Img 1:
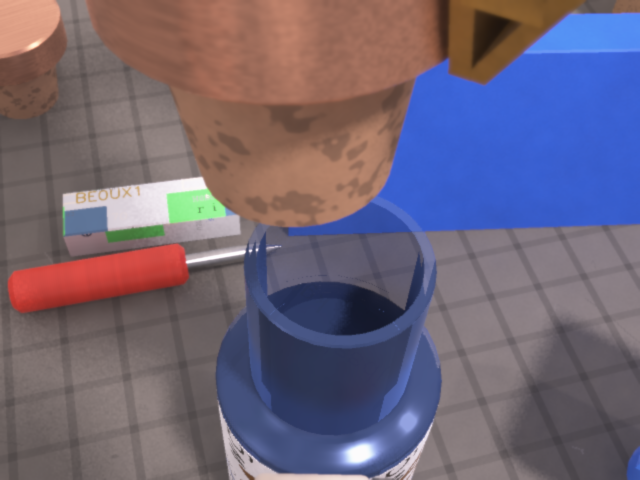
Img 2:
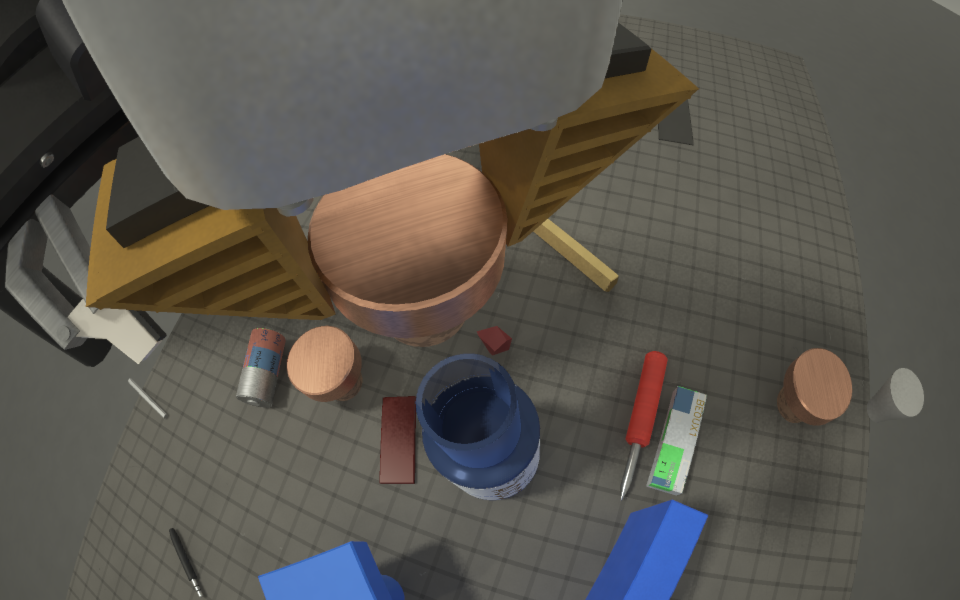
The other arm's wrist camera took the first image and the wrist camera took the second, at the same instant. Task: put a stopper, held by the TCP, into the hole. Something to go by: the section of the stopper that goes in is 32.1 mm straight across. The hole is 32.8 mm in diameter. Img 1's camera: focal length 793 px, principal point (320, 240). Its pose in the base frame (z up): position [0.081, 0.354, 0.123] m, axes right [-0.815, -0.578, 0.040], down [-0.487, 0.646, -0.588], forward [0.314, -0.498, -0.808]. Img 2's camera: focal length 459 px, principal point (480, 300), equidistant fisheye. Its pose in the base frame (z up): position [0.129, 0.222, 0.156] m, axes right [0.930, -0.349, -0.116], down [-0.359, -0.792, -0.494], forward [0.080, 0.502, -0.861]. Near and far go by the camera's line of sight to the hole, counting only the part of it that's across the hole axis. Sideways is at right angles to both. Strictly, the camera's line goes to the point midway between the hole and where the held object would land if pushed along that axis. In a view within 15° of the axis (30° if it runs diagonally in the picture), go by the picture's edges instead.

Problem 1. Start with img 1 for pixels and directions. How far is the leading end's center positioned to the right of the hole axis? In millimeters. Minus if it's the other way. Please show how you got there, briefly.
Leading end at (295, 157), hole at (340, 261)
Gap along the axis ≈ 44.8 mm
Pushed straight in, it lands at (292, 320)
Its miss has a component of 44.2 px to the left
Scale that way ≈ 5.28 px/mm
Offset = 44.2 / 5.28 = 8.4 mm
So: -8.4
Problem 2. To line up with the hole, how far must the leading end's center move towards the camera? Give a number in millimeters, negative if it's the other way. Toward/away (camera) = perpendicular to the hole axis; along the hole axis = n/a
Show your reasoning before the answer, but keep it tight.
Img 1: leading end at (295, 157), hole at (340, 261)
Img 2: leading end at (423, 305), hole at (465, 400)
Let g be the gap along the axis, d the offset away from img 1's camera, and s the offset to the right in img 1
s ≈ -8.4 mm
In img 1 it looks 13.6 mm out along the axis: 0.57 g + 0.82 d + 0.04 s = 13.6
In img 2 it looks 30.2 mm out along the axis: 0.33 g - 0.84 d - 0.43 s = 30.2
Solving: g = 44.7 mm, d = -14.1 mm
So: -14.1
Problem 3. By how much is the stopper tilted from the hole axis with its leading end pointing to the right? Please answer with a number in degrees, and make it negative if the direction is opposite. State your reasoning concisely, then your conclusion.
Leading end at (295, 157)
20 mm back along its center line: (290, 32)
If it were straight, that would be at (298, 44)
The difference has a component of 8.9 px to the left
At about 8.39 px/mm, that's 8.9 / 8.39 = 1.1 mm
Its top leans asin(1.1 / 20) = 3° that way, so its leading end points to the right
So: 3
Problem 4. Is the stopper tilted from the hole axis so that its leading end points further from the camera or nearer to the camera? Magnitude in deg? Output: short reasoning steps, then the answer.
If it were straight, the stopper would be seen about 42° from end-on
It's seen about 48° from end-on
Its top leans 48 - 42 = 6° further from the camera, so its leading end points nearer to the camera
So: Nearer, 6°
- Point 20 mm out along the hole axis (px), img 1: (347, 196)
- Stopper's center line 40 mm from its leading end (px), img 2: (405, 220)
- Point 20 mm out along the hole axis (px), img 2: (456, 382)
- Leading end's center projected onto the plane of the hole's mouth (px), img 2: (450, 362)
